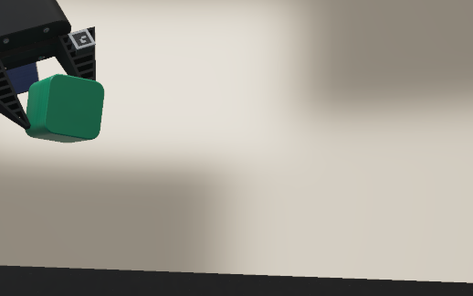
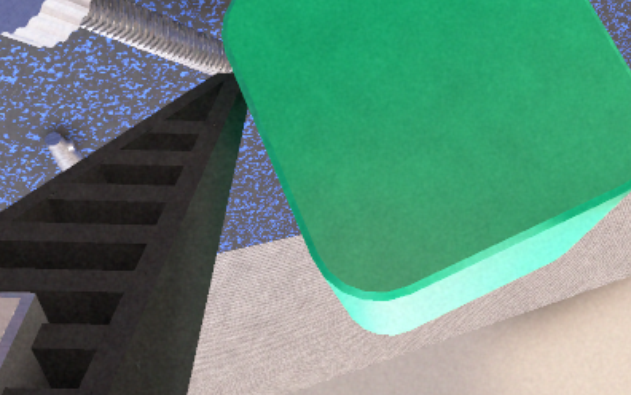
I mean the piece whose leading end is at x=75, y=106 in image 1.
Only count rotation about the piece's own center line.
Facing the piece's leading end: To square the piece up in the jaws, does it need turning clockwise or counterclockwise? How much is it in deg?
counterclockwise, 26.4 degrees
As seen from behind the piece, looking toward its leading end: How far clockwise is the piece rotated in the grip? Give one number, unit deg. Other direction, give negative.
-26.4
